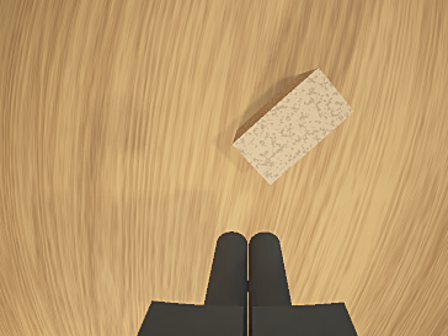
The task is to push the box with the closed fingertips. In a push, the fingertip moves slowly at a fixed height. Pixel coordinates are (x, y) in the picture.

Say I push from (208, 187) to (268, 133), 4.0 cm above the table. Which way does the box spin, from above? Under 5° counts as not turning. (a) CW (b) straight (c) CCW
b
